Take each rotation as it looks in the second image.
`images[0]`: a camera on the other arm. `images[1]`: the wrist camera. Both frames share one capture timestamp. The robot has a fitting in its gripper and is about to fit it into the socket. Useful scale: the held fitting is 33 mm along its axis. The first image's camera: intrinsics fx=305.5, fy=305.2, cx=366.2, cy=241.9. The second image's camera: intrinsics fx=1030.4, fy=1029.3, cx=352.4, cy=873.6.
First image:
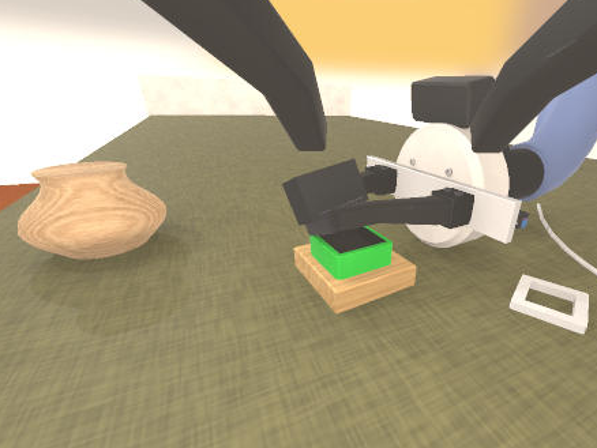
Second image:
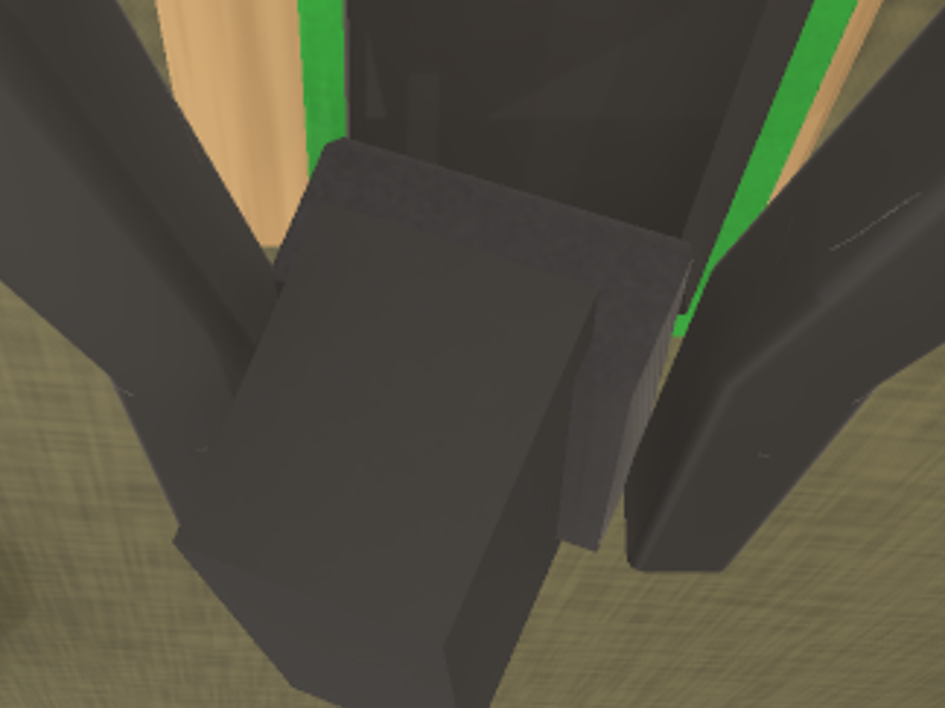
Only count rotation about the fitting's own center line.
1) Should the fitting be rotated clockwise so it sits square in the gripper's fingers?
Yes
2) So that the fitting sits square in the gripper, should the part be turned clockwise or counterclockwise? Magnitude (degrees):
Clockwise, 8°
